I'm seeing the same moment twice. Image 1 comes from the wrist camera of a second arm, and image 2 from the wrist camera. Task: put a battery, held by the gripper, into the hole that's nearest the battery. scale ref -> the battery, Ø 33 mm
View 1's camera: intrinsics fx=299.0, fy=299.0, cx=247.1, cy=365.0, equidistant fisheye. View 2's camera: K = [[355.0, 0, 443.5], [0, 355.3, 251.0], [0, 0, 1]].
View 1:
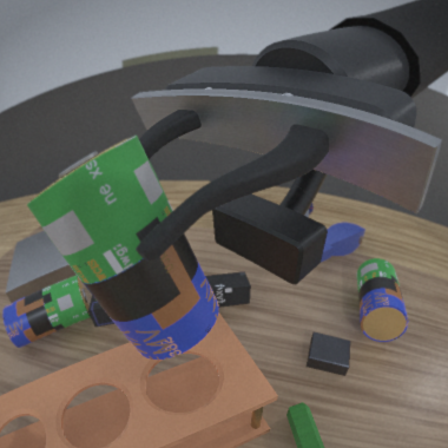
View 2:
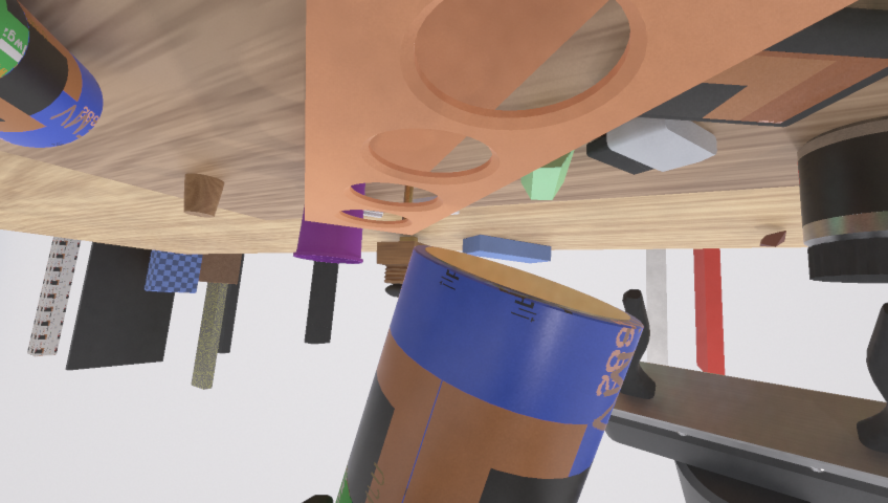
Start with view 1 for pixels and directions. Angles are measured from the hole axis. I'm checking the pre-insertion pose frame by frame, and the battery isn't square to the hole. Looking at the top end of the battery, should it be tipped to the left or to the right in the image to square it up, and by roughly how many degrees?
To the right, about 18.4°

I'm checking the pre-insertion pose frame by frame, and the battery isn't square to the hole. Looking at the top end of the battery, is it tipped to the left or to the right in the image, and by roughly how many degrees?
To the left, about 18.4°

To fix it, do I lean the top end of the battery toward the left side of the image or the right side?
Right side

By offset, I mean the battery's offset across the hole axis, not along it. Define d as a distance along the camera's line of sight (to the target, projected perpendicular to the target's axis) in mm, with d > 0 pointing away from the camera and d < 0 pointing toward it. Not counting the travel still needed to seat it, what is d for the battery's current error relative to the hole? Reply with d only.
-1.2

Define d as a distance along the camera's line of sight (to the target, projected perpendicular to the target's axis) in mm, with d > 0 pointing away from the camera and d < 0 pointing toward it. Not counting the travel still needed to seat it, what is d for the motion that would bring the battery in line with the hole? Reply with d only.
1.2

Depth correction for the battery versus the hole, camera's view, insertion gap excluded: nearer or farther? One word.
farther

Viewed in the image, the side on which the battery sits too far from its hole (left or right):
Right
